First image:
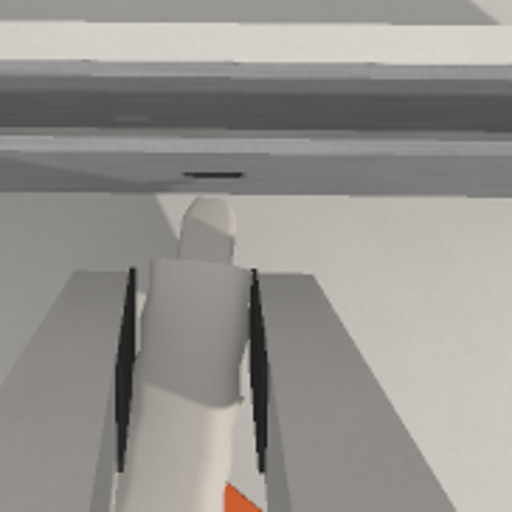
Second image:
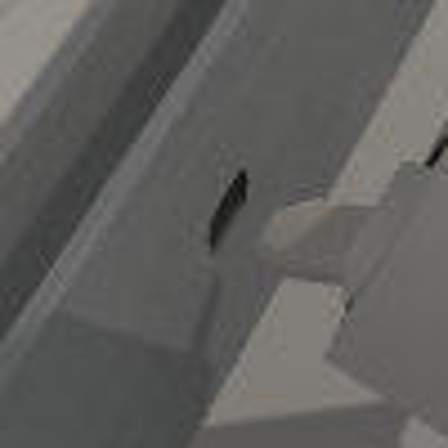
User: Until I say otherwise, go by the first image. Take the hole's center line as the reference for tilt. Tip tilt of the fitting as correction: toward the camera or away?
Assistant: As correction, the tip should be tilted 7° toward the camera.
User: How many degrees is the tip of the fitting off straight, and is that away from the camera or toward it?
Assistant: 7°, away from the camera
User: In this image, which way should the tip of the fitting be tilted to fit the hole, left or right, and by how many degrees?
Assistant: Left, 8 degrees
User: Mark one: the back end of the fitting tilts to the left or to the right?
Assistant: left
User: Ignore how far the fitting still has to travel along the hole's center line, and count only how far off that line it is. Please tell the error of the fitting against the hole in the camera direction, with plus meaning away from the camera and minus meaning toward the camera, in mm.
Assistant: +1 mm
